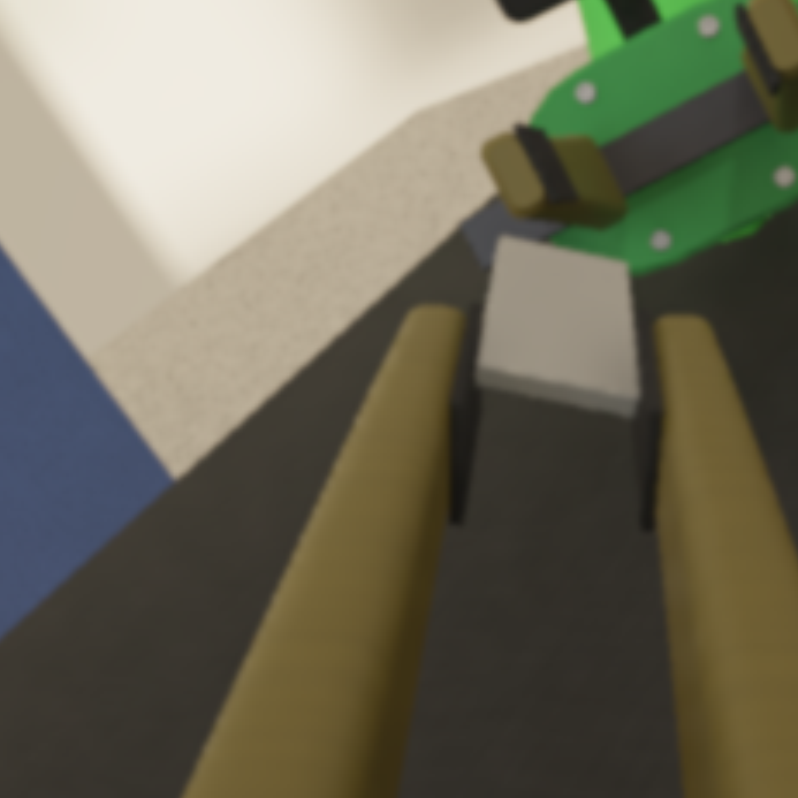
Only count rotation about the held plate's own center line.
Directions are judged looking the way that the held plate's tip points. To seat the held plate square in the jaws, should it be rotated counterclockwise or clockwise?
Counterclockwise
